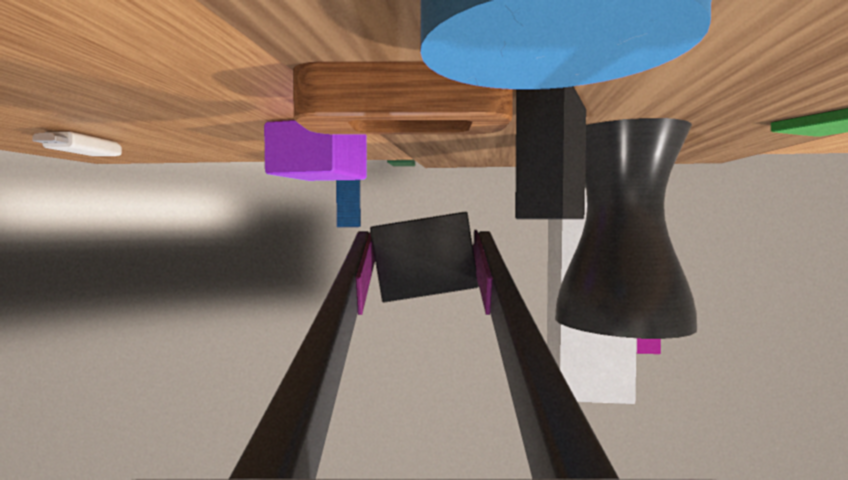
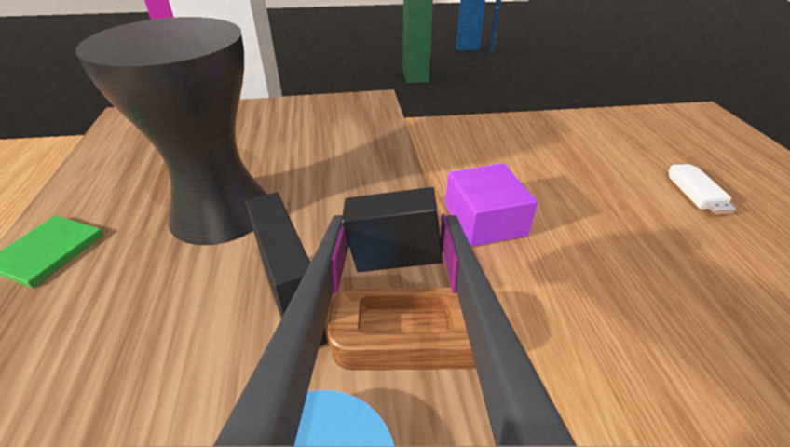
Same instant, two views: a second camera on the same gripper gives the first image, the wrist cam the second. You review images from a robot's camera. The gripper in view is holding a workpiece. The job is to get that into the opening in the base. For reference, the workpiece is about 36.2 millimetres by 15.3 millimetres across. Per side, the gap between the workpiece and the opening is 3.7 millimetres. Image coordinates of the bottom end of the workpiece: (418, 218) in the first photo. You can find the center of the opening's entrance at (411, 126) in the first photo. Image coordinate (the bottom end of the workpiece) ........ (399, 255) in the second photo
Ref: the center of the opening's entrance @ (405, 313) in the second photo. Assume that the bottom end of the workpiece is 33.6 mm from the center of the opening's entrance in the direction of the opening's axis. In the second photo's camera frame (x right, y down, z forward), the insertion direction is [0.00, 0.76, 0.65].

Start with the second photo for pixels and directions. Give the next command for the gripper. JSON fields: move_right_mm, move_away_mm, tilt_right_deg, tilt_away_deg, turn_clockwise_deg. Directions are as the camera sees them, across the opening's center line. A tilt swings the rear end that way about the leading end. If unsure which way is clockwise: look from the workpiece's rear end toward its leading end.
{"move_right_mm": 2.9, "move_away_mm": -4.5, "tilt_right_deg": 9, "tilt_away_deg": -1, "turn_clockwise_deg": -1}

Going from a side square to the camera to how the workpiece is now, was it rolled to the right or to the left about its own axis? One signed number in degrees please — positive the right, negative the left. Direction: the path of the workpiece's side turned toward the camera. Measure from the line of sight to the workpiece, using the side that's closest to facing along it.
-8

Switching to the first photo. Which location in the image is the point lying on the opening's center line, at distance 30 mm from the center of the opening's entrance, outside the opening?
(411, 208)

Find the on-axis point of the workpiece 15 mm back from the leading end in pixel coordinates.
(424, 257)

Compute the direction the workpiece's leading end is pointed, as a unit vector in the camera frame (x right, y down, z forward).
[-0.16, -0.99, -0.06]

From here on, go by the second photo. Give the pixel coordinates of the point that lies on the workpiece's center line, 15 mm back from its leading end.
(394, 229)

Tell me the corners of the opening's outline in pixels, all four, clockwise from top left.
(359, 295), (449, 294), (454, 333), (357, 334)

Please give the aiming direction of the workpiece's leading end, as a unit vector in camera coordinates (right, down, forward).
[0.16, 0.76, 0.63]

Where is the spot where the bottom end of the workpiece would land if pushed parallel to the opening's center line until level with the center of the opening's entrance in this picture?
(399, 306)

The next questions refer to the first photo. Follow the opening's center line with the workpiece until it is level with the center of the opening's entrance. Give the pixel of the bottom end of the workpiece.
(418, 128)

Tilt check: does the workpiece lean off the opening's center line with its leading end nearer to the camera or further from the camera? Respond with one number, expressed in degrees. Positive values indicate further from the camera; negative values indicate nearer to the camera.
-1

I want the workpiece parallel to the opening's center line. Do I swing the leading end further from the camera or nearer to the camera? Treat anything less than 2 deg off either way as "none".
none
